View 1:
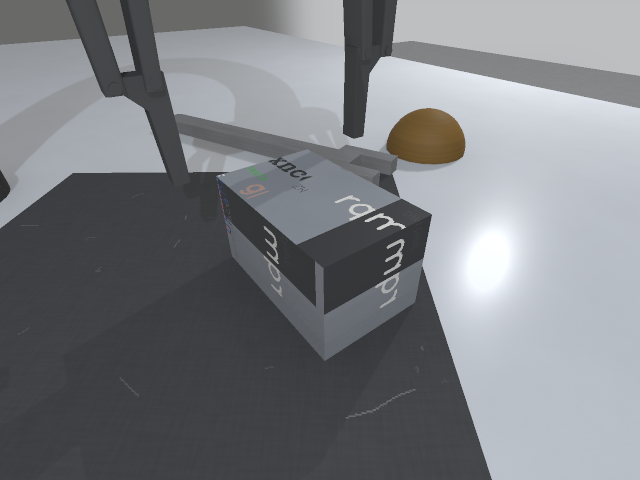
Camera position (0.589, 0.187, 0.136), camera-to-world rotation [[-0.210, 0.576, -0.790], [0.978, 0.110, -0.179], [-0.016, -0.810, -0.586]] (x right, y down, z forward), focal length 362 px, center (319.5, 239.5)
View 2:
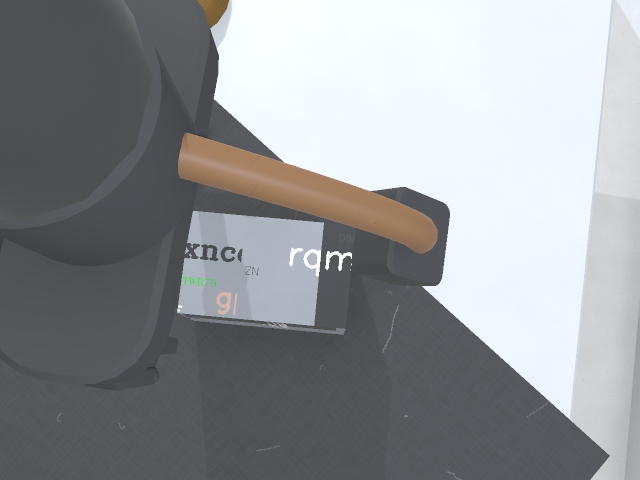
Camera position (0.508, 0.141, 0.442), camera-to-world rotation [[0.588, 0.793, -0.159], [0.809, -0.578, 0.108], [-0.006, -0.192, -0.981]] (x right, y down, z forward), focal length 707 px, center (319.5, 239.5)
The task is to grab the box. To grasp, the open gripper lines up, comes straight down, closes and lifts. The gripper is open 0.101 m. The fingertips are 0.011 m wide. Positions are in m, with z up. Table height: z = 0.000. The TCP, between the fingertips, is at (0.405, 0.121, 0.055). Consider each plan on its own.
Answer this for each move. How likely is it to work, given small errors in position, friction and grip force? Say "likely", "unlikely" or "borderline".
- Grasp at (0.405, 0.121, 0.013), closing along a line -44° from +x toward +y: borderline
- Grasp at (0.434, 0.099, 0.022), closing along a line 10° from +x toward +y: unlikely
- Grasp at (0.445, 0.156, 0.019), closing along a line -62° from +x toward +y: likely
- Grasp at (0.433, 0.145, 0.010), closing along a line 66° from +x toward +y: unlikely
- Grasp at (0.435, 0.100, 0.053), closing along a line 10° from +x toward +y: unlikely
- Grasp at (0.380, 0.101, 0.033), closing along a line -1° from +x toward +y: unlikely
